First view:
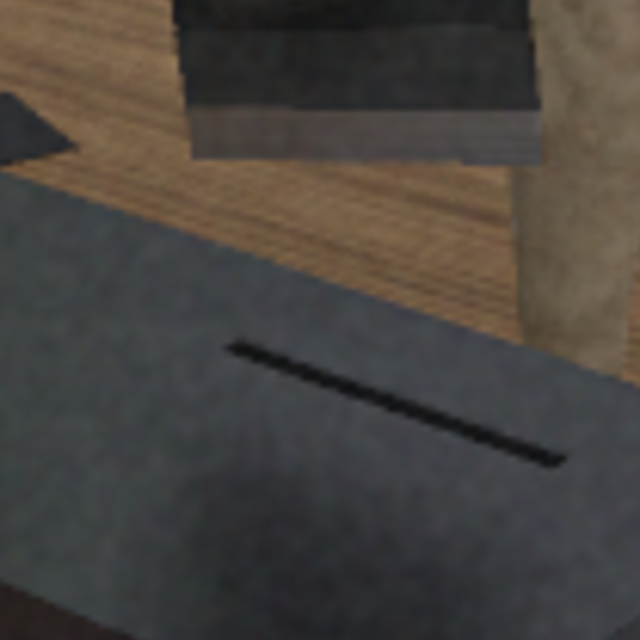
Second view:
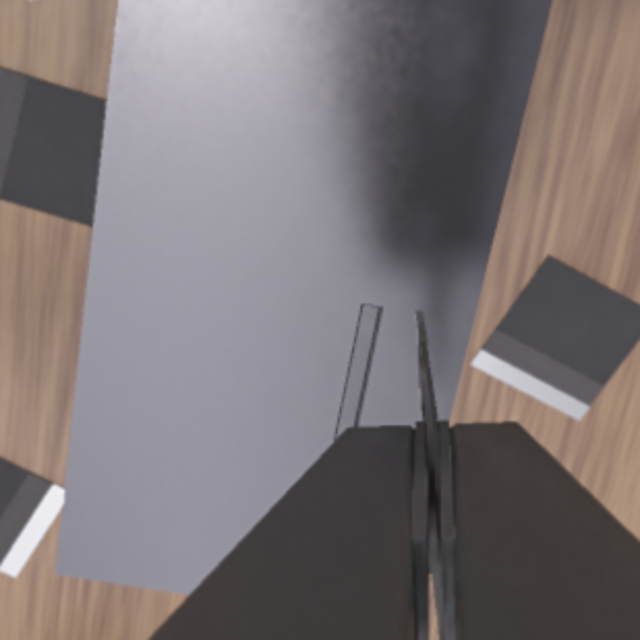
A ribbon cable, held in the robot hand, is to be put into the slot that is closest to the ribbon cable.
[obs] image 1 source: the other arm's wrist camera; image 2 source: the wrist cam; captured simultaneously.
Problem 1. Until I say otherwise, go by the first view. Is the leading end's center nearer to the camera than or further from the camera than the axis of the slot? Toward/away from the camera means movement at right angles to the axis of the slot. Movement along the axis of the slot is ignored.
further
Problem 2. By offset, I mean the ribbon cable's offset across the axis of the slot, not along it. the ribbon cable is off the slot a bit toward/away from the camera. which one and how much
away, 10.7 mm
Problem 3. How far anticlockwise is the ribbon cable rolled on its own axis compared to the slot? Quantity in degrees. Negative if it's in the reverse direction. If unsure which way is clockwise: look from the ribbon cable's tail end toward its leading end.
13
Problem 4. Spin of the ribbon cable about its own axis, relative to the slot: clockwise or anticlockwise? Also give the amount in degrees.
13° anticlockwise
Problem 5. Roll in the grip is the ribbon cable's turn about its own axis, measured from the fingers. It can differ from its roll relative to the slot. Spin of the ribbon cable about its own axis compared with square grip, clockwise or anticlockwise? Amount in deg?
0°
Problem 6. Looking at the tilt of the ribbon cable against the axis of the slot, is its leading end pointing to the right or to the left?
right
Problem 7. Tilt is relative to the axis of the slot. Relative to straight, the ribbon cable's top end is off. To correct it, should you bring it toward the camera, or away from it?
toward
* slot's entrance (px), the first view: (389, 399)
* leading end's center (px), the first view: (365, 160)
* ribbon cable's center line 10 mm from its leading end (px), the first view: (349, 28)
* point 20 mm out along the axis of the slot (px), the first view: (392, 140)
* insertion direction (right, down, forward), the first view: [-0.02, 0.92, 0.40]
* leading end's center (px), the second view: (424, 424)
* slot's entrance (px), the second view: (351, 407)
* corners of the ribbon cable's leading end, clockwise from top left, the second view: (415, 313), (423, 313), (432, 529), (425, 529)
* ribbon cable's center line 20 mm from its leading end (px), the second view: (434, 501)
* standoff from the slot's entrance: 13.6 mm
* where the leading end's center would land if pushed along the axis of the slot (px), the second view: (423, 364)
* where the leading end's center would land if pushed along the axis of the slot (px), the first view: (364, 328)
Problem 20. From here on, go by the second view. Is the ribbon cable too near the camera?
Yes
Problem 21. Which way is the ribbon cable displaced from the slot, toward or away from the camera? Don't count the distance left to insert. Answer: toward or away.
toward
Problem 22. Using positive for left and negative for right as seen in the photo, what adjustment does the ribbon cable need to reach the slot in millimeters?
+8.8 mm
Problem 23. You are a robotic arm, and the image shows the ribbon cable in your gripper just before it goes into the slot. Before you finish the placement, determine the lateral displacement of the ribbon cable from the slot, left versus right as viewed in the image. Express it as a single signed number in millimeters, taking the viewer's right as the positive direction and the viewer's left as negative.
+8.8 mm
